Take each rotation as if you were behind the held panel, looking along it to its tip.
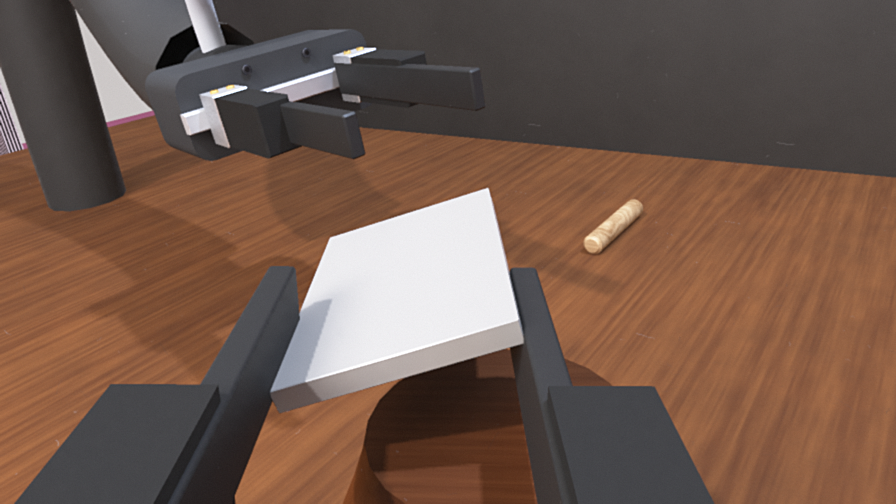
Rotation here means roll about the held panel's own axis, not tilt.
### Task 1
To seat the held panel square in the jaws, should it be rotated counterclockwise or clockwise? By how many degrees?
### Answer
Clockwise, 19°

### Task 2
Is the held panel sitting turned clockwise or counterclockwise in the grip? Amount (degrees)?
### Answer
Counterclockwise, 19°
